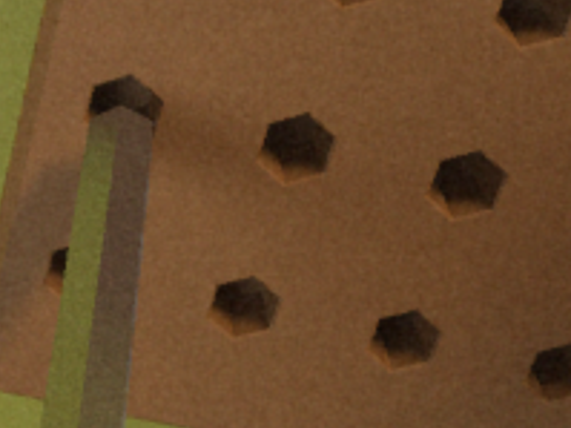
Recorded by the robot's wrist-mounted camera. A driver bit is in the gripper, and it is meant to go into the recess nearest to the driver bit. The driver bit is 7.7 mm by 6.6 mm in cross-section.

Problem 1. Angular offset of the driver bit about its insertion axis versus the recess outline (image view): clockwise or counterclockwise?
counterclockwise

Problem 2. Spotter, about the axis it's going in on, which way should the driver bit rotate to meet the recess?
Clockwise

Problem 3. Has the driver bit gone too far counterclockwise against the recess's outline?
Yes

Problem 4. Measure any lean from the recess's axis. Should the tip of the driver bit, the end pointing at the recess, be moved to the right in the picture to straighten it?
No

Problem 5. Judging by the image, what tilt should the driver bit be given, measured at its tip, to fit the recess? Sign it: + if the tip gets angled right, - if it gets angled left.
-5°

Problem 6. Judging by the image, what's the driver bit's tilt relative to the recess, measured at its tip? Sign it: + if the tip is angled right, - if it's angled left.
5°

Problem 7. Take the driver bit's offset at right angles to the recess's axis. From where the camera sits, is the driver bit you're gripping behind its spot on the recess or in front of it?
Behind

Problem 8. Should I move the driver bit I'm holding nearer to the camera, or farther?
I should move it nearer.

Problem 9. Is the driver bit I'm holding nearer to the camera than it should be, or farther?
It's farther than it should be.

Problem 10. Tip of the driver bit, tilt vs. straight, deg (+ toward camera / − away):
10°
